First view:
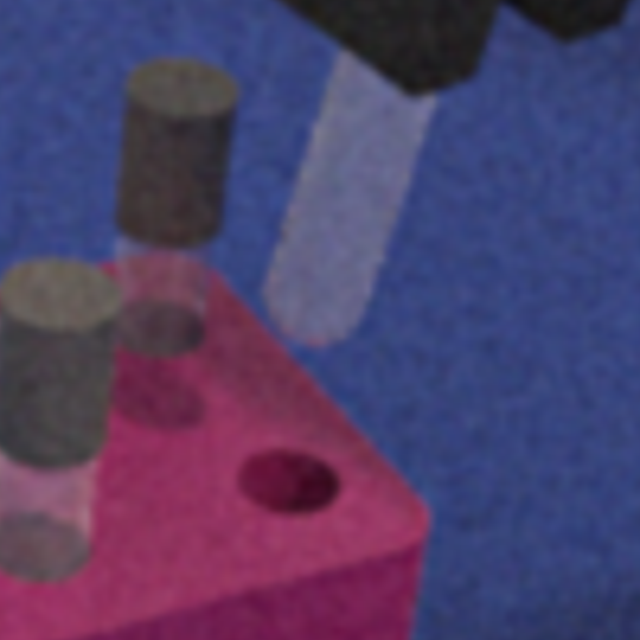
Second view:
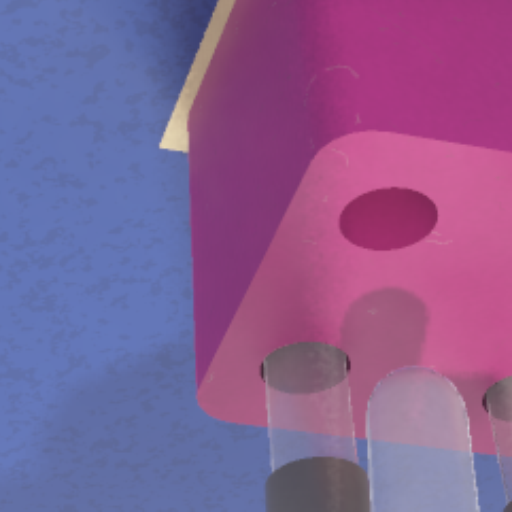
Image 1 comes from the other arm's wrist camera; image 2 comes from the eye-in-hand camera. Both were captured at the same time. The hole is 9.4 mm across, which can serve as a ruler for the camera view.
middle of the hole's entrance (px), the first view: x=288, y=481
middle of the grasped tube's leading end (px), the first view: x=303, y=333
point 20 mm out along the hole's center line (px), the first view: x=314, y=296
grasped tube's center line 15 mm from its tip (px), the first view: x=349, y=193
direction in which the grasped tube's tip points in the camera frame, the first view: [-0.19, 0.80, 0.57]
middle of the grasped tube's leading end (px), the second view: x=413, y=378
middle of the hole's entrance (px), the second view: x=388, y=219
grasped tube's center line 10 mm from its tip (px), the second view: x=422, y=484
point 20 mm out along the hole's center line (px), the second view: x=421, y=421
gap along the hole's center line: 15.8 mm
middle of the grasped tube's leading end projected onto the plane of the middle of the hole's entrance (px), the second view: x=388, y=223
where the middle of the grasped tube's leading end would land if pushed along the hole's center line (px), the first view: x=282, y=478
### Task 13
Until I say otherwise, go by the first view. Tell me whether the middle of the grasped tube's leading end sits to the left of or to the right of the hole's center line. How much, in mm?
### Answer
0.5 mm left
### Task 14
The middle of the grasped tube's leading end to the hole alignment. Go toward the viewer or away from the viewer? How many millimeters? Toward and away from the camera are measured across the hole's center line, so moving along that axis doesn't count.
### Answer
0.4 mm toward
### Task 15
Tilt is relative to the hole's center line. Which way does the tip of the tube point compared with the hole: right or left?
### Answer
Left
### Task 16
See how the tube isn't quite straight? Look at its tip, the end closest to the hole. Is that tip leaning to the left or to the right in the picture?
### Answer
Left
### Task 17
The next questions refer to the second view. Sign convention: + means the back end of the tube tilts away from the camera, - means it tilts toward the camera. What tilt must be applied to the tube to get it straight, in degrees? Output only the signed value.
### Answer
+8
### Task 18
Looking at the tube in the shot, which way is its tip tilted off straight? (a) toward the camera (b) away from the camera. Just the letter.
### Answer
b
